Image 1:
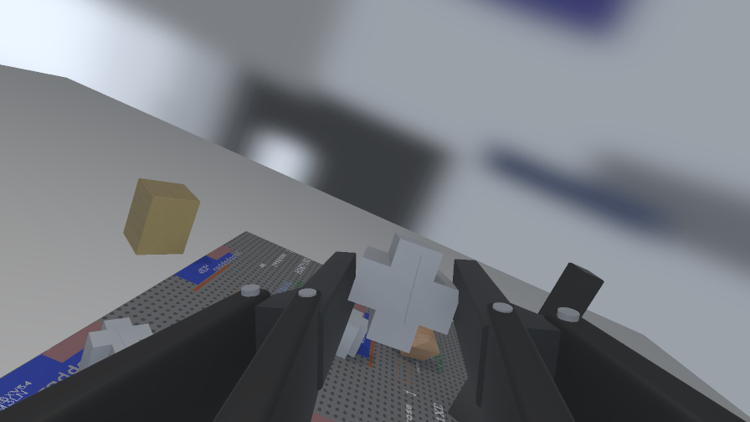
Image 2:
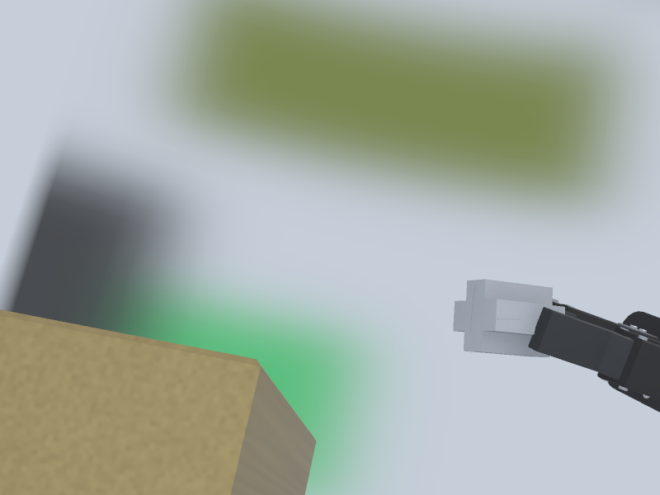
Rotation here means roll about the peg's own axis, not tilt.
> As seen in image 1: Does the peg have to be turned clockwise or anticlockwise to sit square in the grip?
Anticlockwise

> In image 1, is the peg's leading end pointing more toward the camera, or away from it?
Away
